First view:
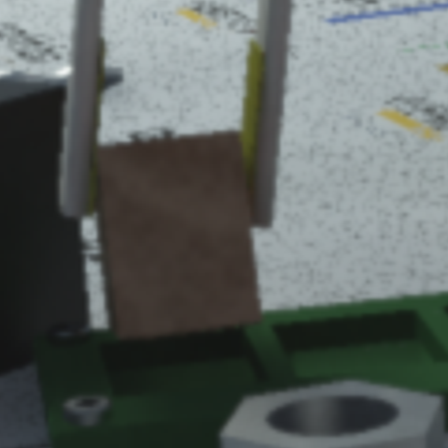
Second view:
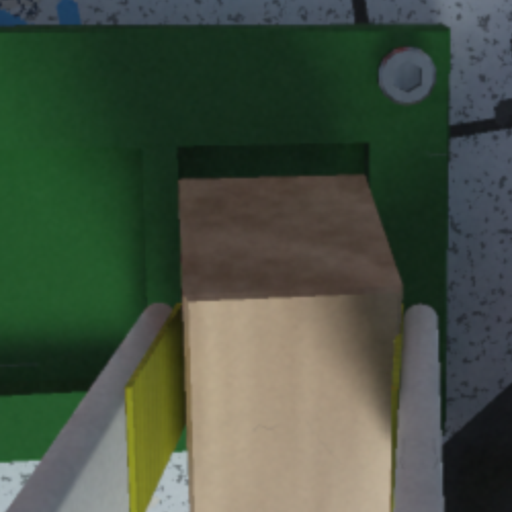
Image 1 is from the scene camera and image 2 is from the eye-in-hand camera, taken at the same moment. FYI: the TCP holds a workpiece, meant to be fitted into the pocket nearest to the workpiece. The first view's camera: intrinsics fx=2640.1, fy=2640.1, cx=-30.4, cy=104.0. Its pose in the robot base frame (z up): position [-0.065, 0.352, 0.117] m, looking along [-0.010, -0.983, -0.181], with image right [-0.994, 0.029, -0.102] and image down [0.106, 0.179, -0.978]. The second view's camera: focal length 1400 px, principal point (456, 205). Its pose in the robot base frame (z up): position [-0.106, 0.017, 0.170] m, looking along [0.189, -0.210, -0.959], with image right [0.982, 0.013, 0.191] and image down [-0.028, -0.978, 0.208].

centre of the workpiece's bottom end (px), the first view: (183, 327)
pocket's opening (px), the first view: (181, 361)
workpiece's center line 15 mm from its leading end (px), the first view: (171, 227)
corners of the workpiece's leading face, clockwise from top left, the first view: (111, 330), (239, 316), (259, 324), (122, 340)
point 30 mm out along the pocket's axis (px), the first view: (163, 164)
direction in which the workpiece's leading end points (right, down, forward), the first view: [0.11, 0.99, -0.03]
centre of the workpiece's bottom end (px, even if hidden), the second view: (272, 284)
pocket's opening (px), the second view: (276, 265)
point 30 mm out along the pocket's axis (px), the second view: (297, 340)
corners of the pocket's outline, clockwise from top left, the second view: (177, 146), (369, 142), (370, 377), (184, 386)
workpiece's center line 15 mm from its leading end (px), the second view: (282, 349)
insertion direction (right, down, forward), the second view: [-0.19, -0.21, 0.96]
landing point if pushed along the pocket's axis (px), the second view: (269, 274)
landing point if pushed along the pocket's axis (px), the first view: (185, 358)
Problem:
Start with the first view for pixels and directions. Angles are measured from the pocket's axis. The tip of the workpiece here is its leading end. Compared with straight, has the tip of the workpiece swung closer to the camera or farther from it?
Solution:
closer
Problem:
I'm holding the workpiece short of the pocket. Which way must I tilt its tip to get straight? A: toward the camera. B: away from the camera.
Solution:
B
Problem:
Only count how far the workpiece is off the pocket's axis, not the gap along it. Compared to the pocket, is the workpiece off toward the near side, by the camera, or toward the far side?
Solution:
Toward the far side, 1.1 mm.
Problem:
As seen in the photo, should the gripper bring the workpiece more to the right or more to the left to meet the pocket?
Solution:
It should bring it more to the left.
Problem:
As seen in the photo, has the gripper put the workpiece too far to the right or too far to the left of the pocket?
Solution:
It has put it too far to the right.
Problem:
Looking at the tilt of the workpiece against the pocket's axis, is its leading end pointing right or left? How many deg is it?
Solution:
1° right
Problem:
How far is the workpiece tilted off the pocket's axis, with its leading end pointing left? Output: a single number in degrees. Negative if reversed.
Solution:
-1
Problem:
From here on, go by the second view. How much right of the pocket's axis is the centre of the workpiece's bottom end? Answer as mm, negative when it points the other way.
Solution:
-1.0
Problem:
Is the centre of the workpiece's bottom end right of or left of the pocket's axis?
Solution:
left
